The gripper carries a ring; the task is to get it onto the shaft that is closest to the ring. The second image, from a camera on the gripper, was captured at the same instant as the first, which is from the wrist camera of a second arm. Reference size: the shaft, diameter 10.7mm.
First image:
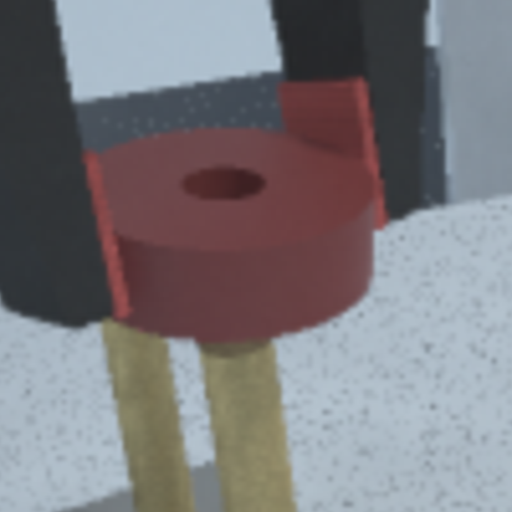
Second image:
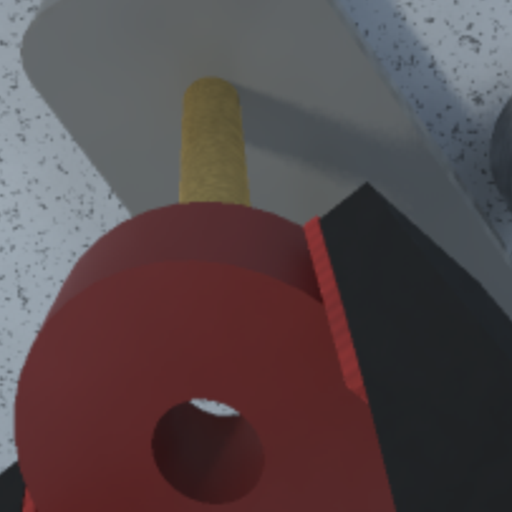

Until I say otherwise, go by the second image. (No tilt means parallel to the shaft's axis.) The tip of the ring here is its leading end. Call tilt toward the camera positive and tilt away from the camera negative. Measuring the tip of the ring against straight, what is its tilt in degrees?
-5.4°
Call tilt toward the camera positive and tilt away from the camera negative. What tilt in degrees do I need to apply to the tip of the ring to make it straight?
+5.4°
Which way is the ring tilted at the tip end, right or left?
Right
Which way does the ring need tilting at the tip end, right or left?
Left
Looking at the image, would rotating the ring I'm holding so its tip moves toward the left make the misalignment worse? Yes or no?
No
